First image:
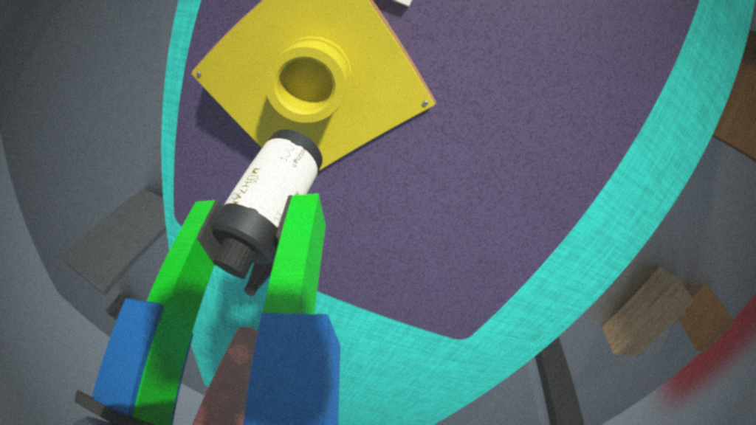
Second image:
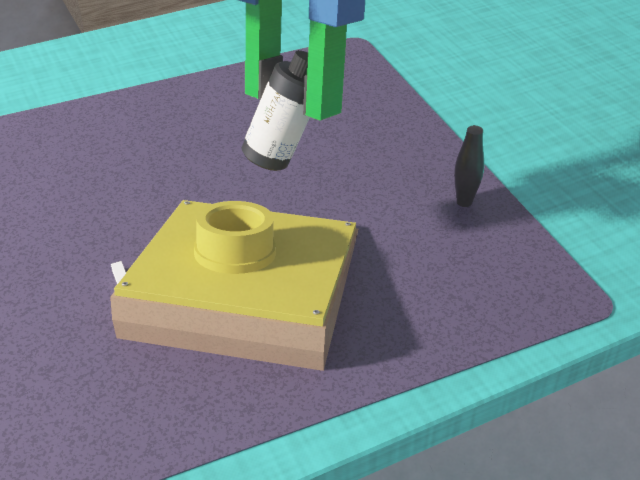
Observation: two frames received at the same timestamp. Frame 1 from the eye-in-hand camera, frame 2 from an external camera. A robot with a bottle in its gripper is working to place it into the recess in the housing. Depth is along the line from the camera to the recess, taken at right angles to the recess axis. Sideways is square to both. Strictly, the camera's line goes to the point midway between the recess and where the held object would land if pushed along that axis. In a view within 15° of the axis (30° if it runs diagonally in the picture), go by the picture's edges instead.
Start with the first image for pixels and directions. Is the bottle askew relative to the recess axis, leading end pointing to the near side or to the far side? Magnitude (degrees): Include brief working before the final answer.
Leading end at [297, 150]
50 mm back along its center line: [256, 218]
If it were straight, that would be at [276, 207]
The difference has a component of 22.5 px to the far side
At about 1.42 px/mm, that's 22.5 / 1.42 = 15.8 mm
Its rear end leans asin(15.8 / 50) = 18° that way, so its leading end points to the near side
Final answer: 18° to the near side

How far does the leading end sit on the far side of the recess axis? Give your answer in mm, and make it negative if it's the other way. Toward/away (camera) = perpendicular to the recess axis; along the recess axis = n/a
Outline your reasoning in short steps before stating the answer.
The first image: leading end at [297, 150], recess at [304, 86]
The second image: leading end at [264, 158], recess at [235, 217]
Let g be the gap along the axis, d the offset away from the first image's camera, and s the offset to the right in the first image
s ≈ 13.3 mm
In the first image it looks 34.4 mm out along the axis: 0.38 g + 0.92 d - 0.08 s = 34.4
In the second image it looks 41.8 mm out along the axis: 0.89 g + 0.08 d + 0.45 s = 41.8
Solving: g = 38.2 mm, d = 22.8 mm
Final answer: 22.8

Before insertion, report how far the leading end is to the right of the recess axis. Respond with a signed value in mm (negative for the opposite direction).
13.3

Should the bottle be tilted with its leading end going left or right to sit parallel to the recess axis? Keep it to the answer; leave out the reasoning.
left

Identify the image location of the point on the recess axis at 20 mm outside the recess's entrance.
[297, 97]

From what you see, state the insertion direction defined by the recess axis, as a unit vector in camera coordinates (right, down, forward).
[-0.03, -0.69, 0.72]

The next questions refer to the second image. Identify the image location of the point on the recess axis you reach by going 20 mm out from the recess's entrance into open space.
[235, 191]

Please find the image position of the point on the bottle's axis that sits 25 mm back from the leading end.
[277, 127]

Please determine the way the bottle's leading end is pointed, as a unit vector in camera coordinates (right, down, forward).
[-0.39, 0.78, 0.49]

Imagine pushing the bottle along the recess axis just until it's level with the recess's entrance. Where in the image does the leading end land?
[263, 207]

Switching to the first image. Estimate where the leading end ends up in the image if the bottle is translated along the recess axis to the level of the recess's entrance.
[308, 121]

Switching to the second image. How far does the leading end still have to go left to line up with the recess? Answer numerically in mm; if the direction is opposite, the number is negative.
19.7

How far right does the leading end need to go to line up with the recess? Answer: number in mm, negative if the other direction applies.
-19.7
